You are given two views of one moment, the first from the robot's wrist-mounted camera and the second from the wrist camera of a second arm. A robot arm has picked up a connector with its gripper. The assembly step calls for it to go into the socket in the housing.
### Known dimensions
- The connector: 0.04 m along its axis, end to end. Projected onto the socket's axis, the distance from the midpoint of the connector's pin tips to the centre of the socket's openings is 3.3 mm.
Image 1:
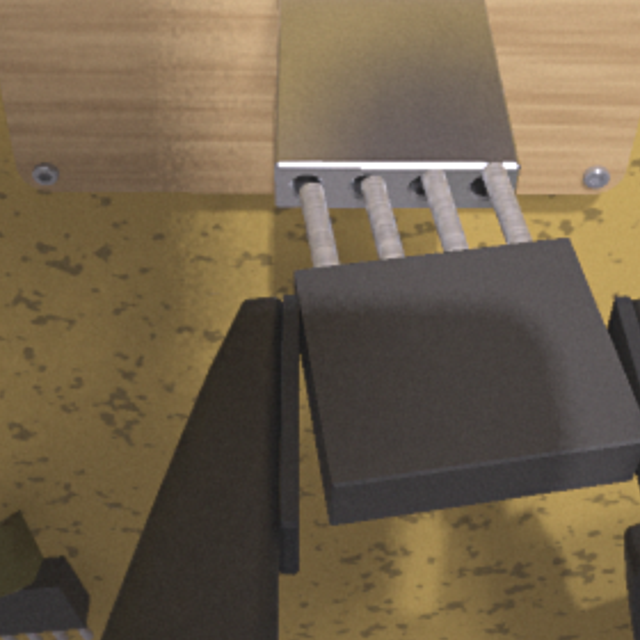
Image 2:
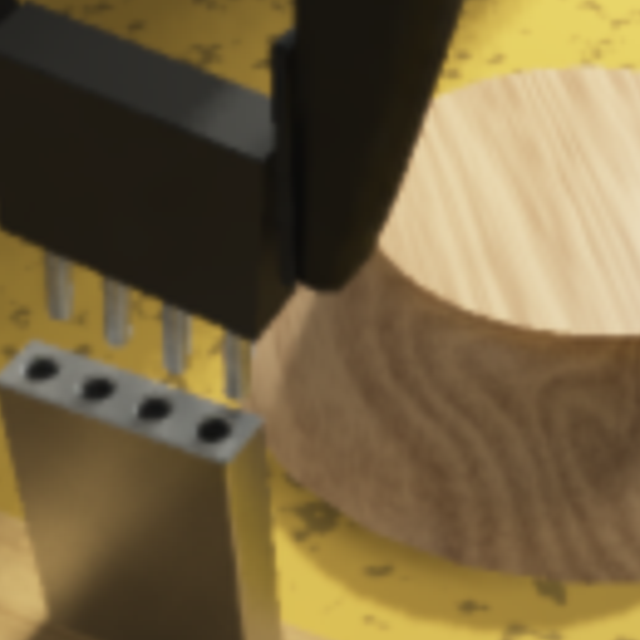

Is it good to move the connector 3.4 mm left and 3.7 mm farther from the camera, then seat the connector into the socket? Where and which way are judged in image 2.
No. That move goes the wrong way. Tilt the connector's back end 5° left and 8° farther from the camera, pivoting on its leading end. Move the connector 3.4 mm left and 3.7 mm closer to the camera. Then push it straight in.
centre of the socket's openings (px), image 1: [396, 188]
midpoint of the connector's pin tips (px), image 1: [403, 180]
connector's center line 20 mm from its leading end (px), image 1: [441, 314]
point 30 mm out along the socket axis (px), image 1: [414, 386]
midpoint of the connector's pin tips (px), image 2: [147, 350]
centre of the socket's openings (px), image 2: [125, 396]
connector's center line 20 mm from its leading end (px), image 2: [144, 225]
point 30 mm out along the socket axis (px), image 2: [90, 182]
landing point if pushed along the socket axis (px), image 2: [150, 371]
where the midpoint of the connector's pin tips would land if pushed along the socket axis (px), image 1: [401, 161]
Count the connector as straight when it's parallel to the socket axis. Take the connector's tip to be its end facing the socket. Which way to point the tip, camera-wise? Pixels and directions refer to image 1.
Away from the camera.
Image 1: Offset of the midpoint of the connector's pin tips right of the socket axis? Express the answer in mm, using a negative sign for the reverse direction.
+1.0
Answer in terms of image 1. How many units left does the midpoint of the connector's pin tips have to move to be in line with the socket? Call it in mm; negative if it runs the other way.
+1.0
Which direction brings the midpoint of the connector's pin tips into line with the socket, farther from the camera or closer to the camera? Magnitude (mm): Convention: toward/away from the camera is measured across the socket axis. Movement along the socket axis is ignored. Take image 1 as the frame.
5.0 mm farther
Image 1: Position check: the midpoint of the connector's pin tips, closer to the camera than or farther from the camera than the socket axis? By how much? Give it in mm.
5.0 mm closer
